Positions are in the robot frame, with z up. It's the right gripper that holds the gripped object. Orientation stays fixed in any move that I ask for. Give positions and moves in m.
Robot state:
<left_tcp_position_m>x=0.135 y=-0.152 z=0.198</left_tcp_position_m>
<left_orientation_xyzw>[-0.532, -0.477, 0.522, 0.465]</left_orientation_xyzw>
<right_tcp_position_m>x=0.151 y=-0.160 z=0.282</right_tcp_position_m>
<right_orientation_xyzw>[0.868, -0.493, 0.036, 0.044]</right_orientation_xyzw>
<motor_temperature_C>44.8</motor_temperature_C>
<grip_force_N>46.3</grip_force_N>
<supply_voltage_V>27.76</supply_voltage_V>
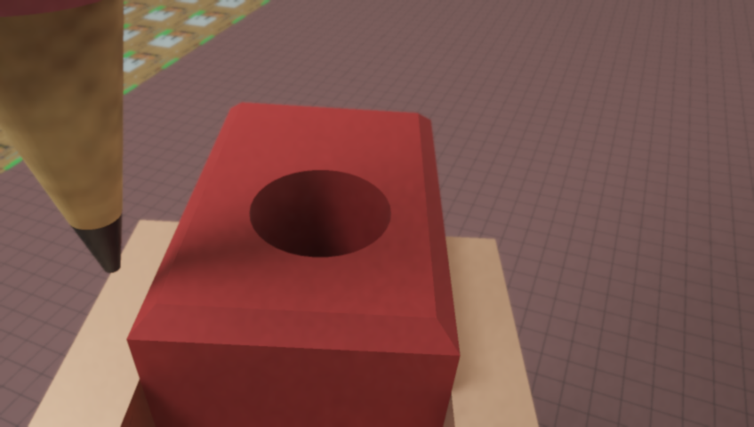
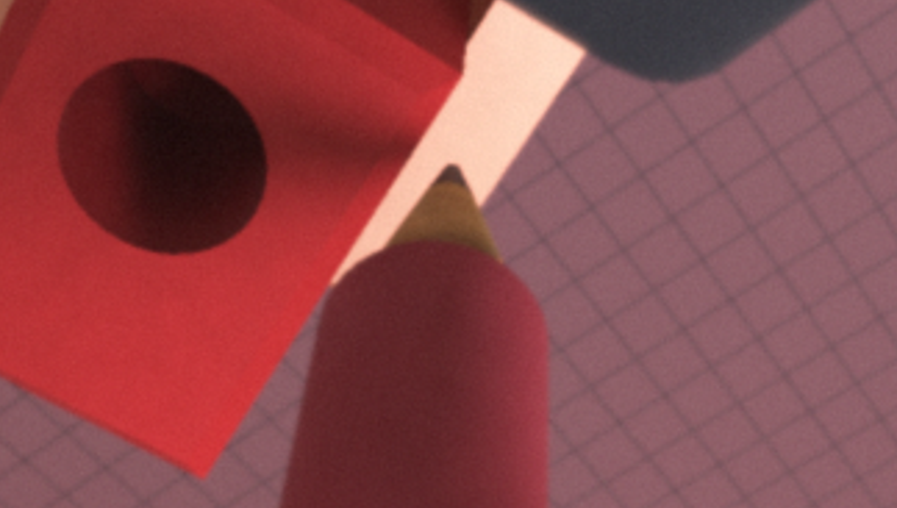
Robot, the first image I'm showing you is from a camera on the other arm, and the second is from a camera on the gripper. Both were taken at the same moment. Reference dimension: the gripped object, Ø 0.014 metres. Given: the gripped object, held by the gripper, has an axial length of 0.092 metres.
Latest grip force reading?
46.3 N
